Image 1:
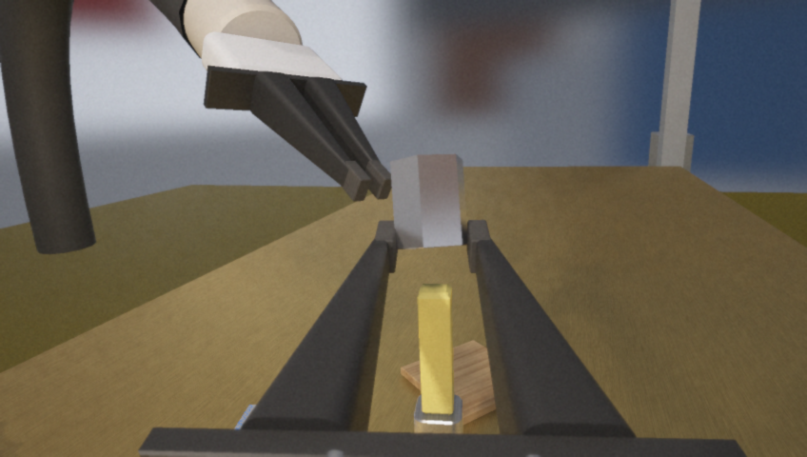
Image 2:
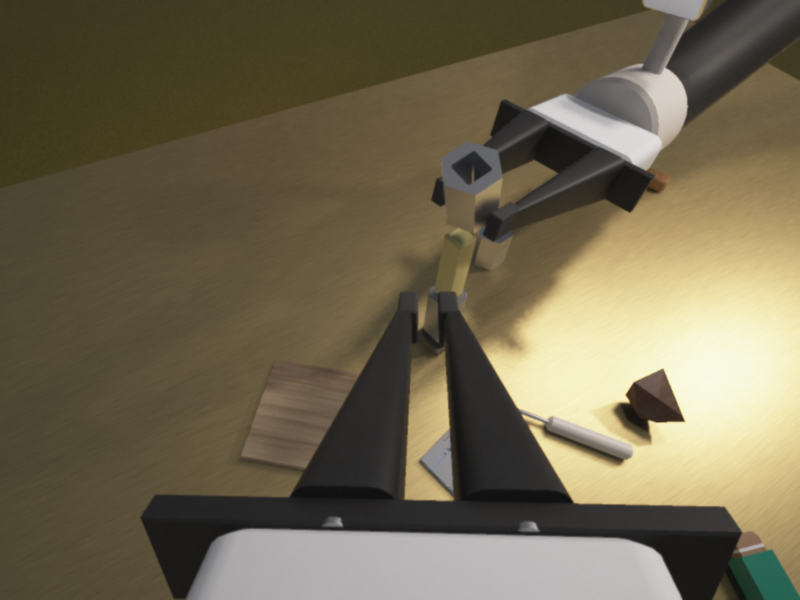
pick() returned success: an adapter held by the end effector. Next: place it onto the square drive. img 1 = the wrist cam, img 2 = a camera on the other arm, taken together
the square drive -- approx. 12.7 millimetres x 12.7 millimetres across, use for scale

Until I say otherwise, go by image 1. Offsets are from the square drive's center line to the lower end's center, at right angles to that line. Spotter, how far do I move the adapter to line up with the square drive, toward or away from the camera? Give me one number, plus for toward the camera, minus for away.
-2.7 mm
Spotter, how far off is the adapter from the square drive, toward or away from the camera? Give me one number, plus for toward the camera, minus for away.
+2.7 mm
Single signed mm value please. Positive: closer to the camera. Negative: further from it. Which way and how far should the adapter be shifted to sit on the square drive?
-2.7
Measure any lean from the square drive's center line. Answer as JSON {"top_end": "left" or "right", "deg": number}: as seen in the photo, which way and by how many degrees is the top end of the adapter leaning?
{"top_end": "left", "deg": 2.0}
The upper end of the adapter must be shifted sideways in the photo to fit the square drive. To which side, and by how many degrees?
Right, 2.0°
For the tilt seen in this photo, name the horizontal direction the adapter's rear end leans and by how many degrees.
Left, 2.0°
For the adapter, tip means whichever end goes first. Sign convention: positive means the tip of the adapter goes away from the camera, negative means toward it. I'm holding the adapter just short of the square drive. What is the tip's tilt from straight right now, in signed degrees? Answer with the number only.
-16.1
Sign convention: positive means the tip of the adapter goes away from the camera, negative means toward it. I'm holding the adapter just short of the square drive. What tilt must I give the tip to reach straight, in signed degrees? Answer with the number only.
16.1
